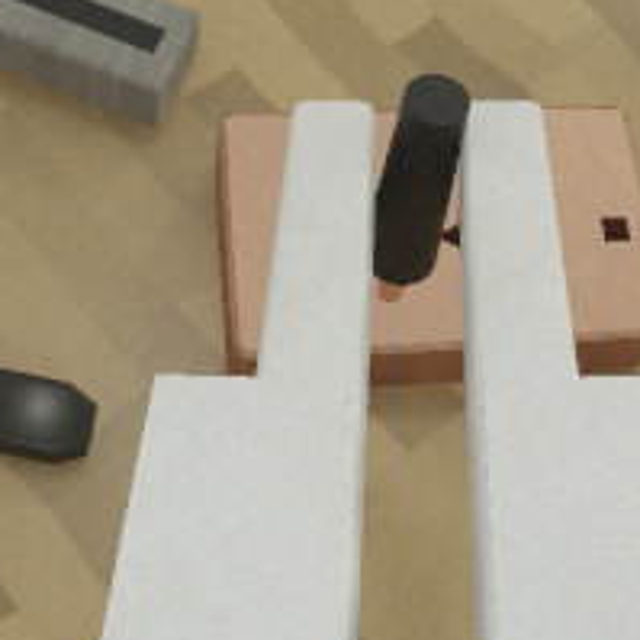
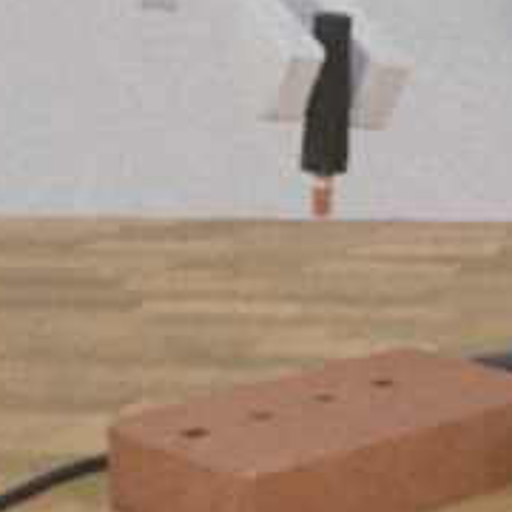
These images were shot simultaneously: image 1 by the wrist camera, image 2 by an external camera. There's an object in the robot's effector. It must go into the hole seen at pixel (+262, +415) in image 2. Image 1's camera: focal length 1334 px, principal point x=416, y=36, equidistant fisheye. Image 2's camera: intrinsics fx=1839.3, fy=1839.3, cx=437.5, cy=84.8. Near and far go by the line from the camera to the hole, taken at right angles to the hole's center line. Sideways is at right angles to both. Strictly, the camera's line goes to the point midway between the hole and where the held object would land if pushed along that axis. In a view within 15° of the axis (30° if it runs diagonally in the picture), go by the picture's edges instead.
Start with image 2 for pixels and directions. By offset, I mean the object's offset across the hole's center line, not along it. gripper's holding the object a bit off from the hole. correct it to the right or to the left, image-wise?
to the left
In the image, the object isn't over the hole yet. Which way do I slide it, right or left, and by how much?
Left, 16.0 mm
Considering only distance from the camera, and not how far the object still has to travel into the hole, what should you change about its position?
Move it closer to the camera
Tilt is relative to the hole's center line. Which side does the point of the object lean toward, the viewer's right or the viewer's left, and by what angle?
The viewer's left, 5°
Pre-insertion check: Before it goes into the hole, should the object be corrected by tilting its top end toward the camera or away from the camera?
Its top end should be tilted 6° away from the camera.
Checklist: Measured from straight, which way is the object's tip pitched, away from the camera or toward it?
The tip is pitched 6° away from the camera.
